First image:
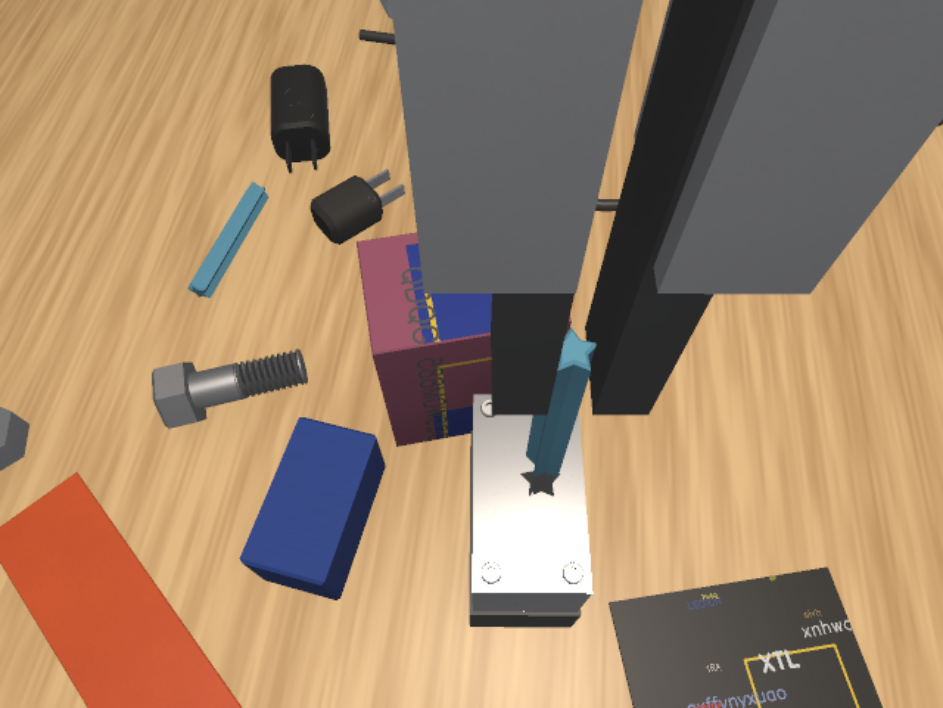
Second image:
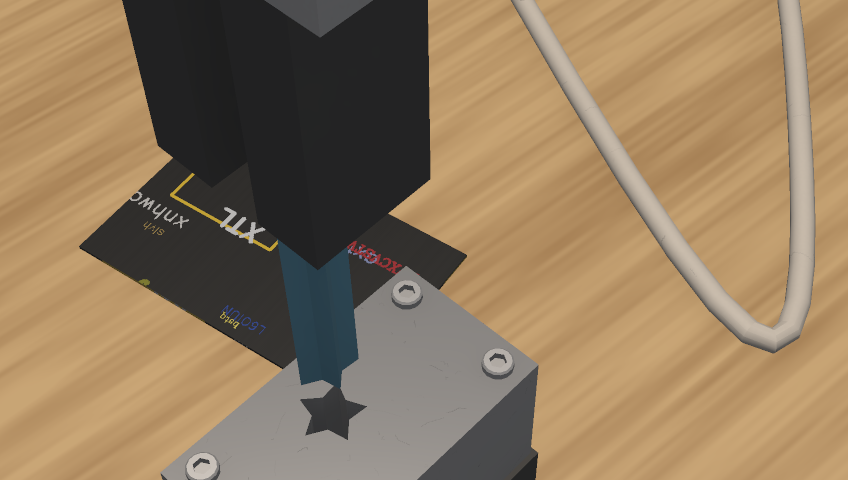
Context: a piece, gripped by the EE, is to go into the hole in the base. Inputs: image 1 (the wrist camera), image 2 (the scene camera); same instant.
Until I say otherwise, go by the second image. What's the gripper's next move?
It's lined up and straight, so push it straight in.
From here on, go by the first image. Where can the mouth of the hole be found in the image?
[540, 480]
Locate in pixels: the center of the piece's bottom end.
[544, 462]
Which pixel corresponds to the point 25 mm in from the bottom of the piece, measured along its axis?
[553, 428]
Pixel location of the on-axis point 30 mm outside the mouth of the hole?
[550, 443]
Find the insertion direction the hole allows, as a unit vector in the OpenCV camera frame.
[0.00, 0.48, 0.88]
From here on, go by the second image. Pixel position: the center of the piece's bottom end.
[325, 366]
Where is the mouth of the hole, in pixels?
[331, 412]
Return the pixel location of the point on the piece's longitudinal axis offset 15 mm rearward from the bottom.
[319, 317]
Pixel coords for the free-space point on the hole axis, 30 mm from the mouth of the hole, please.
[319, 318]
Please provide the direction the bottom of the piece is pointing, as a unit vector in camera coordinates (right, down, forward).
[0.02, 0.62, 0.78]
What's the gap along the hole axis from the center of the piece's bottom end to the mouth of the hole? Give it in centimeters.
1.56 cm
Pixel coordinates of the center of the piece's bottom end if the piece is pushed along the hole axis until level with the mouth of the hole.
[331, 412]
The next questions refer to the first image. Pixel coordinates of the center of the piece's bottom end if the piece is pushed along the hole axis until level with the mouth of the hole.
[540, 479]
